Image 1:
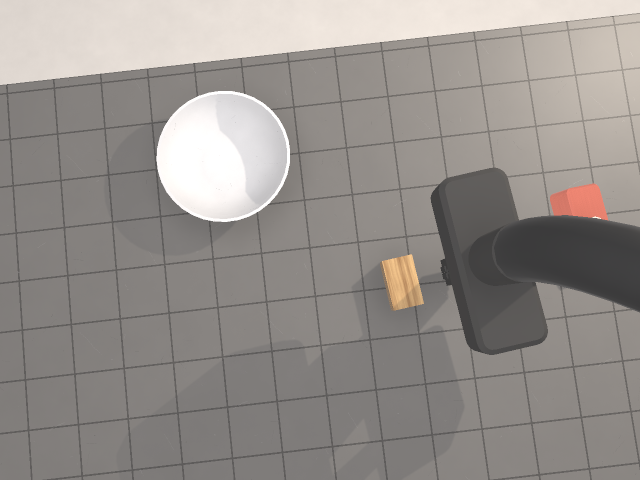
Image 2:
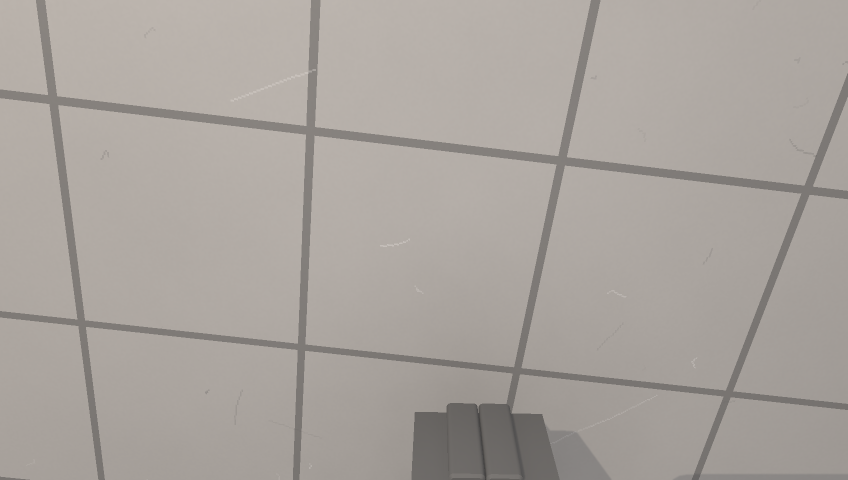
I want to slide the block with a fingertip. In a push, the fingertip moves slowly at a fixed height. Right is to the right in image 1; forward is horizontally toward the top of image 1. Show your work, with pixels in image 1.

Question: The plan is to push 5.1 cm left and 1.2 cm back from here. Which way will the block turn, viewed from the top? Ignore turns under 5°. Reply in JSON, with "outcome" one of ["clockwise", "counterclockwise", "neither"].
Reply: Center of mass: [401, 282]
Path: [452, 270] to [403, 282]
The line of the push goes through the center of mass.
That leaves almost no lever to turn it.
Answer: {"outcome": "neither"}
